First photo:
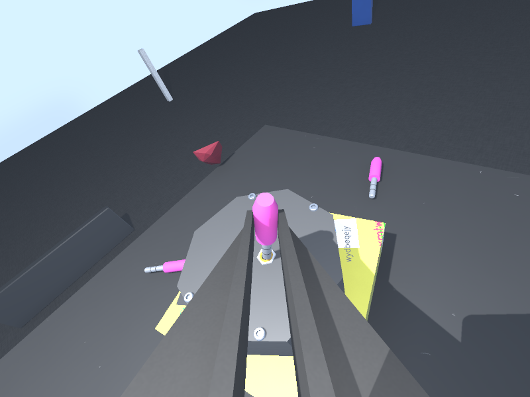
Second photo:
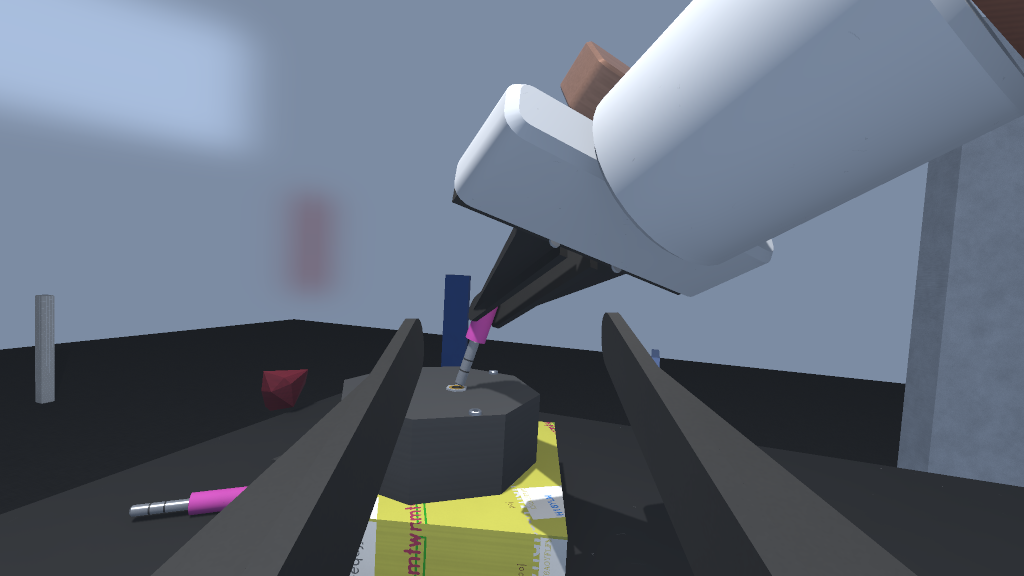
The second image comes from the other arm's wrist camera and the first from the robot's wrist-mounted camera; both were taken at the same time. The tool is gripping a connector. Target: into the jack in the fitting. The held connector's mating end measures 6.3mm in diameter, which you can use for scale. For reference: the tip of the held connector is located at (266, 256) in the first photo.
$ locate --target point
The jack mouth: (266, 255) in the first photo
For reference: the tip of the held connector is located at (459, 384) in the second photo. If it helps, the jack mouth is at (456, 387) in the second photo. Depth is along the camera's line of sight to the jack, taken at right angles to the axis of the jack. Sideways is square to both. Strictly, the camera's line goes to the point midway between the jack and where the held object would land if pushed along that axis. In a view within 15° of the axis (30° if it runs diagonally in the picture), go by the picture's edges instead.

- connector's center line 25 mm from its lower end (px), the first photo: (266, 239)
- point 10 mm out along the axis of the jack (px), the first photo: (262, 248)
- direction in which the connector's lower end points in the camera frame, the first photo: [0.03, 0.60, 0.80]
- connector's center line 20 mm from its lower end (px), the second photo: (469, 354)
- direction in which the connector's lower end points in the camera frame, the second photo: [-0.34, 0.94, 0.05]
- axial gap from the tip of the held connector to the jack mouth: 2 mm
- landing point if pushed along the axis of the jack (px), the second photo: (459, 387)
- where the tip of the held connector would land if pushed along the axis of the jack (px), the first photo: (267, 257)
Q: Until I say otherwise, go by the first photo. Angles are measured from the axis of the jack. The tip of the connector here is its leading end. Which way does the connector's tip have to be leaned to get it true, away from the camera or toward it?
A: Toward
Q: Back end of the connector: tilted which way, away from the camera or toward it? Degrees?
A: Toward the camera, 13°
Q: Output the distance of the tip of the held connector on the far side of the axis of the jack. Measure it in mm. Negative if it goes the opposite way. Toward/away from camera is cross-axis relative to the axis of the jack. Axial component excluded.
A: -2
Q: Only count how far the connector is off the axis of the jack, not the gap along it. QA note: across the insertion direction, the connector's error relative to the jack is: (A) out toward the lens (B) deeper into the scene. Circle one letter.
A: A
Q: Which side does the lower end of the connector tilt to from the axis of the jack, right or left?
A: left
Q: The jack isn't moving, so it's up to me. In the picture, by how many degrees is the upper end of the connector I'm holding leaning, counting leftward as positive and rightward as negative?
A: -11°
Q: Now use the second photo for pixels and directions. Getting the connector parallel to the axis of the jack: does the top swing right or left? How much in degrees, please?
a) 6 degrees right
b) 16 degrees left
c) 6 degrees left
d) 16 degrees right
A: b
